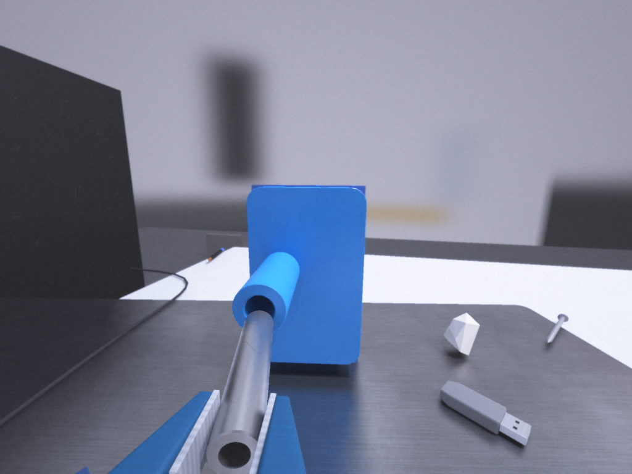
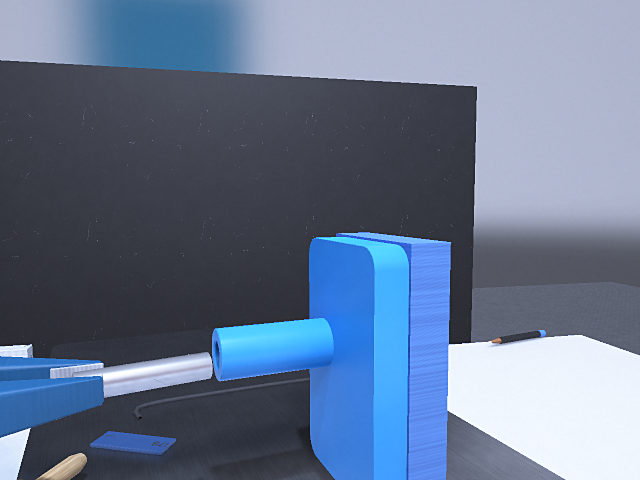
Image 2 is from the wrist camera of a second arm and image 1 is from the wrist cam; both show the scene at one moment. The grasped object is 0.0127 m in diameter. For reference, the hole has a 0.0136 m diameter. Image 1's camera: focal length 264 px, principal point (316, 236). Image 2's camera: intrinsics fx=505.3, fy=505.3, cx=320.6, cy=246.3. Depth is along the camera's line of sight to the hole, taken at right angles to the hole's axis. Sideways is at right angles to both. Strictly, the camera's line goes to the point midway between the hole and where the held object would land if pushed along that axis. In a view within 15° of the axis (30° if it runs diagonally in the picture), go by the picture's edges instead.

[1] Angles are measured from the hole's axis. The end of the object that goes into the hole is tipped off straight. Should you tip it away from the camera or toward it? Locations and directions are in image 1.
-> toward
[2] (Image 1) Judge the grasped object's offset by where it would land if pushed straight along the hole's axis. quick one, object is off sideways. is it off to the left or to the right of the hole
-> to the right
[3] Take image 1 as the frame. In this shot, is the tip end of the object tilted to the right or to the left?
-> It's tilted to the left.
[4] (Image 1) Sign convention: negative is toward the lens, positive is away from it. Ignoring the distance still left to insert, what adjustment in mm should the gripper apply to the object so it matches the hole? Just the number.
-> -3
